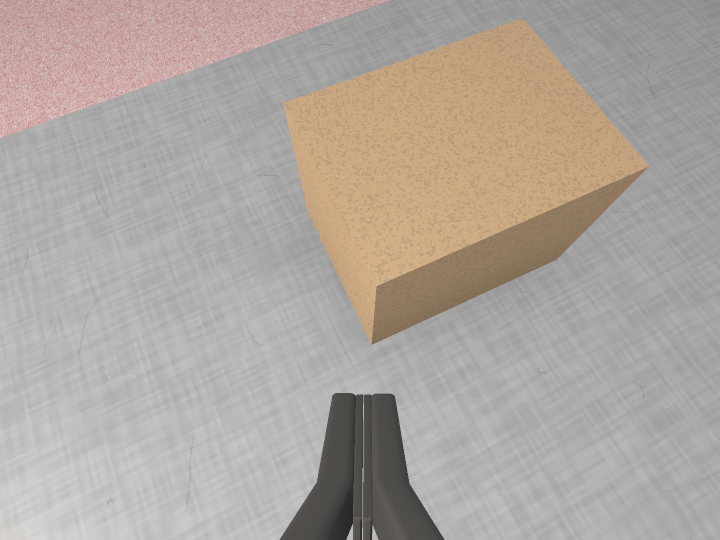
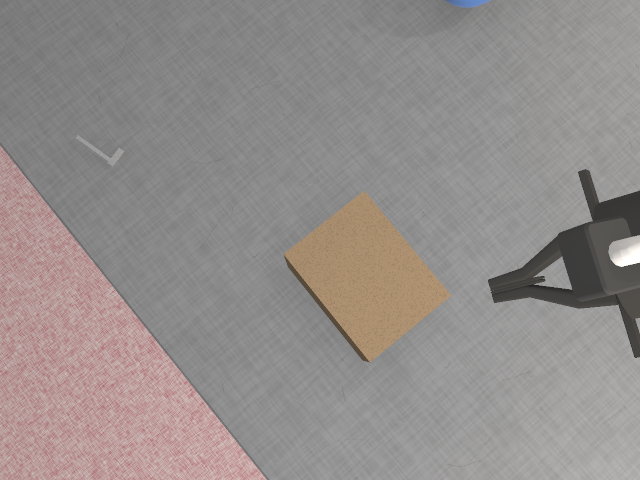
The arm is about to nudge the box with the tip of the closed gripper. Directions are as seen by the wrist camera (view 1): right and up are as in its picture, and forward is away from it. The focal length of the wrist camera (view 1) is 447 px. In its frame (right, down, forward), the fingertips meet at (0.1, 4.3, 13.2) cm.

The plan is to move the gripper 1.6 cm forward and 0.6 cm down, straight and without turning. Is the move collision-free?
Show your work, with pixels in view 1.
Path of the gripper's tip: (363, 416) to (363, 420)
Height above the table: 6.4 cm to 4.7 cm
Nothing is in the way.
Answer: Yes.

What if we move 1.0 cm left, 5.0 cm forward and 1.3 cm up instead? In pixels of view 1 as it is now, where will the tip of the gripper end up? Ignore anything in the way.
(338, 344)

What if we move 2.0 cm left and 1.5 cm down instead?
(296, 466)

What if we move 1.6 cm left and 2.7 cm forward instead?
(316, 391)

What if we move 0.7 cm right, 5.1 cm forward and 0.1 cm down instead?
(378, 377)

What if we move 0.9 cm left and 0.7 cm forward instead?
(334, 408)

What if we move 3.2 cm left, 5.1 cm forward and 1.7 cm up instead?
(284, 334)

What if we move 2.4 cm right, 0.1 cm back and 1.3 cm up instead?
(443, 371)
